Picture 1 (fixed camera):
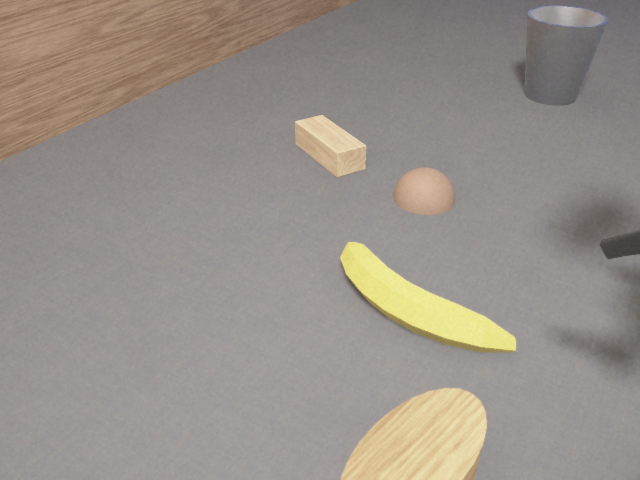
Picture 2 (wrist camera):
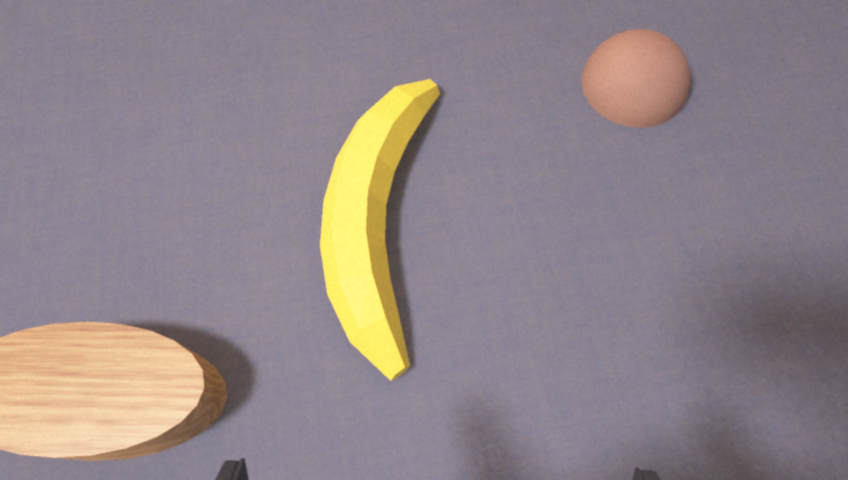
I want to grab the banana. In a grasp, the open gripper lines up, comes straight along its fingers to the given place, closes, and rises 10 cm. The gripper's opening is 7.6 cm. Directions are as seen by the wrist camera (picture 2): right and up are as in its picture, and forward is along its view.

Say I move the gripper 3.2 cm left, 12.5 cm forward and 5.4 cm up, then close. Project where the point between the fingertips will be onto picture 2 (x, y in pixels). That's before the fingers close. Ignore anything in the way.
(353, 222)

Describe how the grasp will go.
It's held firmly, and lifts cleanly.

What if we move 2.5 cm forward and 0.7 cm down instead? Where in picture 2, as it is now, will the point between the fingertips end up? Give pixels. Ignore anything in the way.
(435, 464)

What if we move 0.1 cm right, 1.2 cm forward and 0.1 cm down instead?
(443, 457)

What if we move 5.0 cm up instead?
(437, 225)
